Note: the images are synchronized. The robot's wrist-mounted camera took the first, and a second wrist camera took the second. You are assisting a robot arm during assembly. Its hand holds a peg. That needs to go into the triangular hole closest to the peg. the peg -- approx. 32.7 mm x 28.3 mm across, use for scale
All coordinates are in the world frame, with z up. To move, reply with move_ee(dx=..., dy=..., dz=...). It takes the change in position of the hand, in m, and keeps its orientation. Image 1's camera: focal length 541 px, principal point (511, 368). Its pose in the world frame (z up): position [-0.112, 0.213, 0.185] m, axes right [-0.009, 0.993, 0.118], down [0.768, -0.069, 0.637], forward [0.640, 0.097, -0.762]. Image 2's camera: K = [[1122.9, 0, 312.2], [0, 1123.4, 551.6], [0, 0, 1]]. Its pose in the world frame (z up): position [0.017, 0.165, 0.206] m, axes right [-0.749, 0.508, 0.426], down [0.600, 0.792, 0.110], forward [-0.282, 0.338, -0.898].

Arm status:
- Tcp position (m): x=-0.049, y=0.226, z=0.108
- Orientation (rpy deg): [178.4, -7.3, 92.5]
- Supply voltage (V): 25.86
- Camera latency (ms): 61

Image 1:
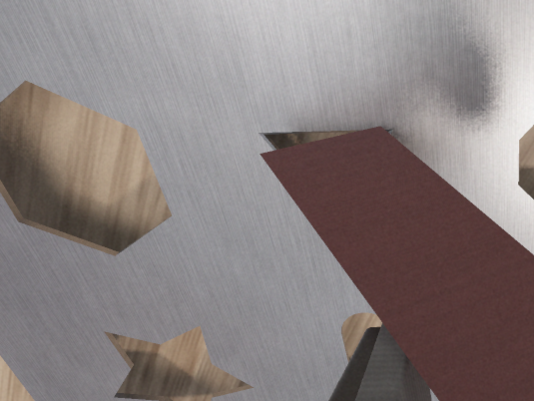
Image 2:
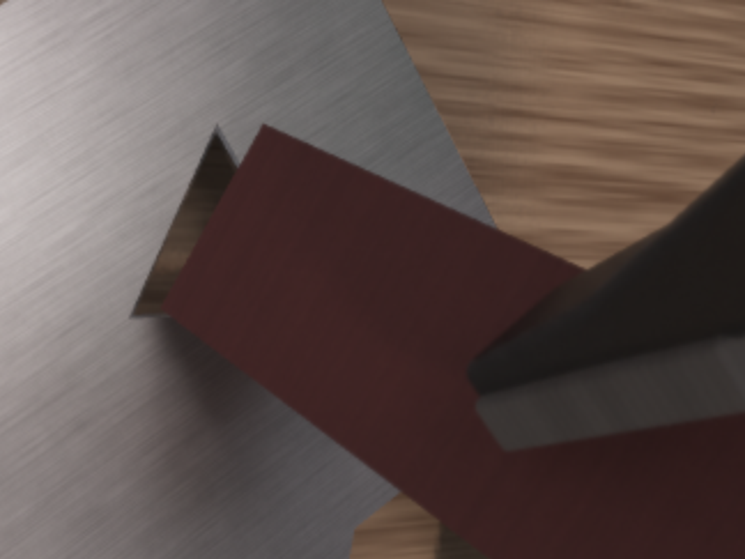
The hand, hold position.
move_ee(dx=0.000, dy=0.000, dz=0.000)

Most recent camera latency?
61 ms
